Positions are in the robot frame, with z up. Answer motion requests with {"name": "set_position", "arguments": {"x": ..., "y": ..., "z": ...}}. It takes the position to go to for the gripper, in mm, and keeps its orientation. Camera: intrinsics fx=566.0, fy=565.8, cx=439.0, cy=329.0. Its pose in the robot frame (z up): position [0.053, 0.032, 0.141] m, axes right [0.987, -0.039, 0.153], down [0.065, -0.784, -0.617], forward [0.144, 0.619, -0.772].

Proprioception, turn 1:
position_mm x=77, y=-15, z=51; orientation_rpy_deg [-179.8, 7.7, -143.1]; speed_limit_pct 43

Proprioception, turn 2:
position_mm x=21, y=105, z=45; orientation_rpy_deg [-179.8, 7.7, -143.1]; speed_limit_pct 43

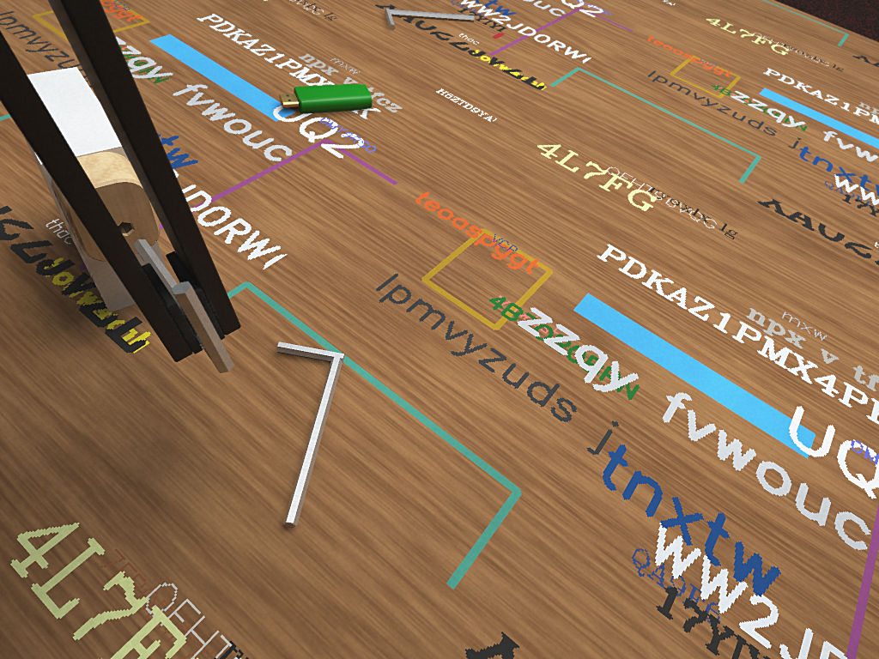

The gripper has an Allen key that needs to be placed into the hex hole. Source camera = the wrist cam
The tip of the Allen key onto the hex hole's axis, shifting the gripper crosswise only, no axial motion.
{"name": "set_position", "arguments": {"x": 20, "y": 104, "z": 44}}
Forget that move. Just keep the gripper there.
{"name": "set_position", "arguments": {"x": 21, "y": 105, "z": 45}}
